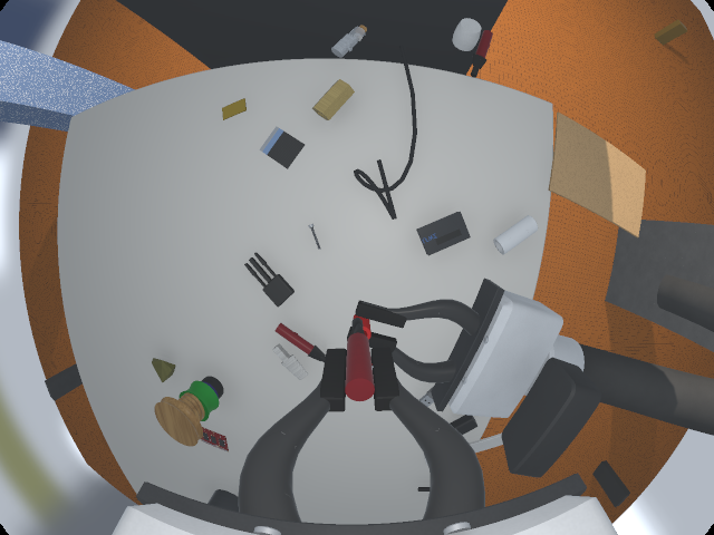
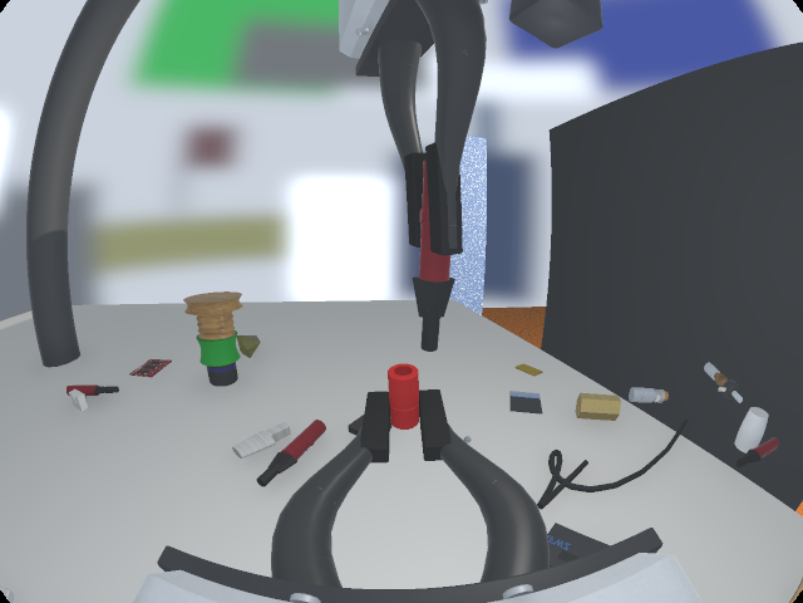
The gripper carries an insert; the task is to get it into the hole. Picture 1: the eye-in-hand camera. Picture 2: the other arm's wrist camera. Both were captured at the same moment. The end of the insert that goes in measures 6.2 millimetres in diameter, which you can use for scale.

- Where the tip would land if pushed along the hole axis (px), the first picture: (357,318)
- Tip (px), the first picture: (357,322)
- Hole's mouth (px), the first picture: (362,334)
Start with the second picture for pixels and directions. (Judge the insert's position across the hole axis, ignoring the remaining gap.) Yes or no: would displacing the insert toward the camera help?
Yes
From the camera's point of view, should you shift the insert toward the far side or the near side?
The near side
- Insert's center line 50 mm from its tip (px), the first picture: (359,368)
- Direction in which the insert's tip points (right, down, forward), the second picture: [-0.03, 0.96, 0.29]
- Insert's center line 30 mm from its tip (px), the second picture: (434,267)
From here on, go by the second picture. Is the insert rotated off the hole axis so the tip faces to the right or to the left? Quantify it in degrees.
Left, 3.9 degrees
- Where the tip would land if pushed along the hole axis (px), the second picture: (429,361)
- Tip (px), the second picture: (429,348)
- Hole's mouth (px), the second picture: (403,370)
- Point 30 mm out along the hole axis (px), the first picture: (363,362)
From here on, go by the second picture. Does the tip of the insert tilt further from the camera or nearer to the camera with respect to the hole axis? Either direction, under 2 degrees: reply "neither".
neither
